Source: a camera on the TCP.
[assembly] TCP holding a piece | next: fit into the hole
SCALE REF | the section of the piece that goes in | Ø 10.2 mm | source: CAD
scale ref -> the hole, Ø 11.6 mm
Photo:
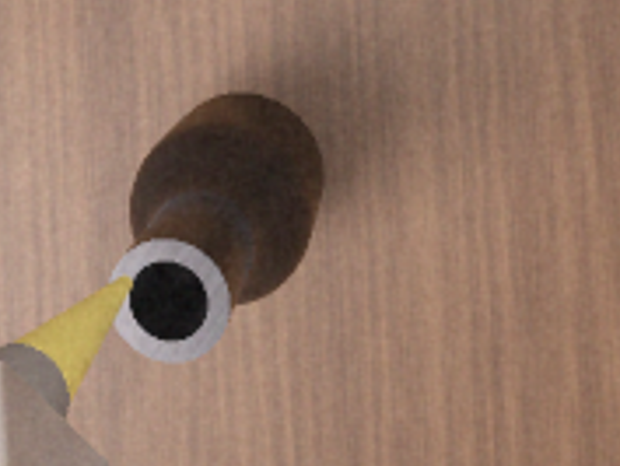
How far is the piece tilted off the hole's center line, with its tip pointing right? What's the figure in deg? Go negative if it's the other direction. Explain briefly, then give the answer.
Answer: Tip at [125, 282]
30 mm back along its center line: [40, 373]
If it were straight, that would be at [74, 352]
The difference has a component of 35.6 px left
At about 8.44 px/mm, that's 35.6 / 8.44 = 4.2 mm
Its rear end leans asin(4.2 / 30) = 8° that way, so its tip points right
=> 8

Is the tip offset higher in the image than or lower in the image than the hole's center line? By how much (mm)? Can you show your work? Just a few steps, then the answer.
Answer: Tip at [125, 282], hole at [168, 301]
Gap along the axis ≈ 12.0 mm
Pushed straight in, it lands at [142, 260]
Its miss has a component of 39.0 px up in the image
Scale that way ≈ 6.92 px/mm
Offset = 39.0 / 6.92 = 5.6 mm
=> Higher, 5.6 mm

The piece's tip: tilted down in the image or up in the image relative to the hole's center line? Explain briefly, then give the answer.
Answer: Tip at [125, 282]
30 mm back along its center line: [40, 373]
If it were straight, that would be at [74, 352]
The difference has a component of 25.3 px down in the image
At about 8.68 px/mm, that's 25.3 / 8.68 = 2.9 mm
Its rear end leans asin(2.9 / 30) = 6° that way, so its tip points up in the image
=> Up

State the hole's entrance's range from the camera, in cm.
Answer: 20.3 cm
